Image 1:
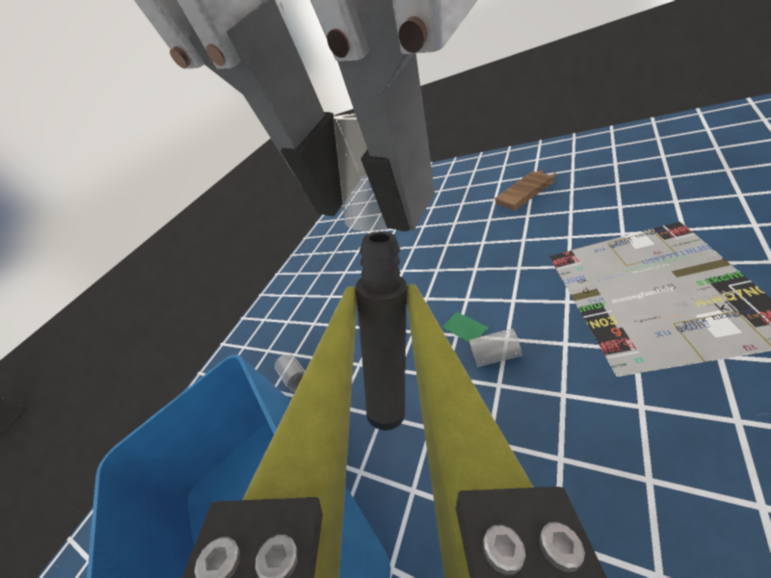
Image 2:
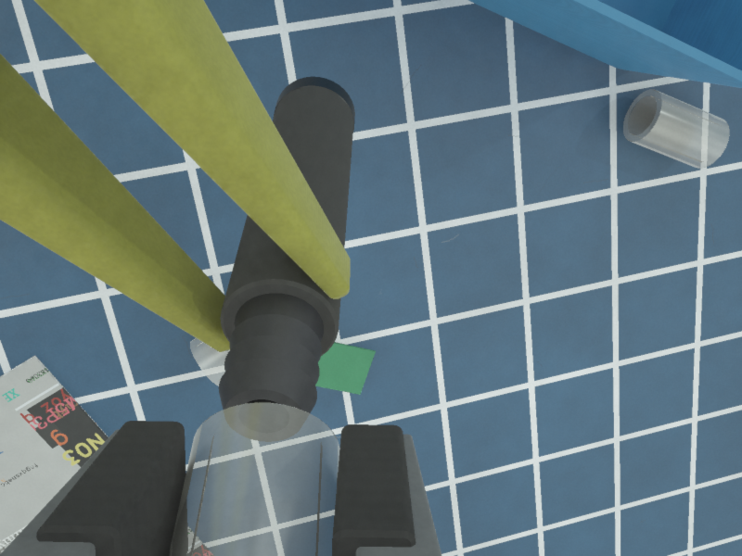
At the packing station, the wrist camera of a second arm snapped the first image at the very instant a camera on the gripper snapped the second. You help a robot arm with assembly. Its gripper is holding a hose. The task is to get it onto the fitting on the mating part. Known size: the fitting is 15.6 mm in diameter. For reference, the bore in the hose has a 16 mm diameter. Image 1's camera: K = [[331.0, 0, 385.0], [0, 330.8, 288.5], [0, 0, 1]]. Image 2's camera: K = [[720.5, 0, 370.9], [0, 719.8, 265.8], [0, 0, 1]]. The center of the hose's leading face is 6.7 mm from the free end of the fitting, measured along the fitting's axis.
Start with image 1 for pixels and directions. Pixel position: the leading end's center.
(374, 220)
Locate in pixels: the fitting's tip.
(379, 237)
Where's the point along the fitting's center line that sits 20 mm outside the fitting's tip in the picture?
(377, 183)
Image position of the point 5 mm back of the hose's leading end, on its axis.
(373, 207)
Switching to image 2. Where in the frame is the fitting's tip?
(264, 416)
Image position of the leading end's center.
(267, 449)
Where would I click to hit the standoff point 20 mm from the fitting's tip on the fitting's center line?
(243, 535)
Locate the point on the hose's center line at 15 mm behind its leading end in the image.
(255, 545)
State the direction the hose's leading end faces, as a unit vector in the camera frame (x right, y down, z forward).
[-0.02, -0.63, 0.78]
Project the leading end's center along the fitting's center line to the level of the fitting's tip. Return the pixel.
(272, 413)
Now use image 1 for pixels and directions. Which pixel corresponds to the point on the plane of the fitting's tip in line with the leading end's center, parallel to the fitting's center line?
(375, 238)
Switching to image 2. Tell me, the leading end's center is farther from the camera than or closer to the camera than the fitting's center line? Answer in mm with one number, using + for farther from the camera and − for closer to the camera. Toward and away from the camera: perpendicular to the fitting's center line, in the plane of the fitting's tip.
-1.1
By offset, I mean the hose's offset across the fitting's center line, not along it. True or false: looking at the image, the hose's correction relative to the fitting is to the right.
False
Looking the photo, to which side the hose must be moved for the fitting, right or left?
Left
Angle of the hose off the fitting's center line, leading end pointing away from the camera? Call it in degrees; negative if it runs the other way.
-0.5
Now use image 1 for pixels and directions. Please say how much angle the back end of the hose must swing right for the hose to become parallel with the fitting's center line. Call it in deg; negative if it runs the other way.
1.0
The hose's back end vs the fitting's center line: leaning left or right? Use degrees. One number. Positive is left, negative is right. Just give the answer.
1.0
